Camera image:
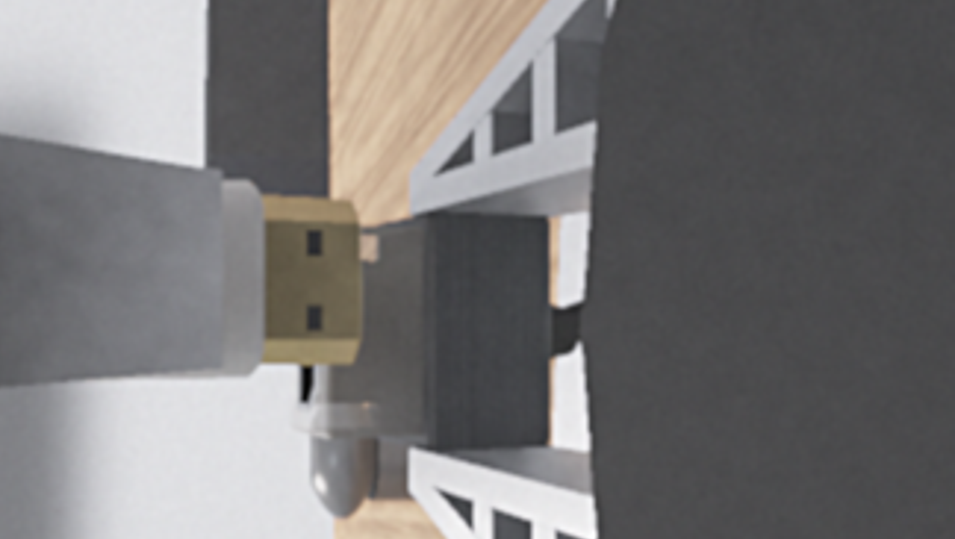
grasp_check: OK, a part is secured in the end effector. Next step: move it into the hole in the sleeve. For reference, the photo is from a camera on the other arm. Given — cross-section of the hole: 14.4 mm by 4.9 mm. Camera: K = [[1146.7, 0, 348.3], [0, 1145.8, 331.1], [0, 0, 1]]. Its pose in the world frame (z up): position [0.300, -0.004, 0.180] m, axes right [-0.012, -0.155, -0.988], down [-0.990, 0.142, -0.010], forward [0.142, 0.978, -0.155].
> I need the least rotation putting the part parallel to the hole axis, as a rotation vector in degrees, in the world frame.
[0, 0, 0]

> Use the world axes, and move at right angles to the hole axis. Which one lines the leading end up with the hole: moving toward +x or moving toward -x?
-x

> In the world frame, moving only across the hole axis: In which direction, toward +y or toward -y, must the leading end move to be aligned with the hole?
+y

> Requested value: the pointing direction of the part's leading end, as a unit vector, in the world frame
[0.04, 0.22, -0.97]

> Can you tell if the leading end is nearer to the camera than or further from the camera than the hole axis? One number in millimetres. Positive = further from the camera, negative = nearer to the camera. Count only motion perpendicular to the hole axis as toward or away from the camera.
-15.5

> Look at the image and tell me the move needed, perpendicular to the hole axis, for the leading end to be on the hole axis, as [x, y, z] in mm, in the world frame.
[-2.1, 15.6, 3.5]

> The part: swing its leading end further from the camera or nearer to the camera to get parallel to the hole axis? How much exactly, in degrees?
0°

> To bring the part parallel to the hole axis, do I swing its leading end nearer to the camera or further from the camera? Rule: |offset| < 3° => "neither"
neither
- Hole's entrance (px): [307, 331]
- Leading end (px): [352, 282]
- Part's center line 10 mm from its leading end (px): [239, 280]
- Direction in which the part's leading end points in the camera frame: [0.93, 0.00, 0.38]
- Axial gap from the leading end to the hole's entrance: 1.6 mm
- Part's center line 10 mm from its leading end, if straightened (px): [239, 280]
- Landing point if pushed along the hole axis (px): [369, 282]
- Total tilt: 0°
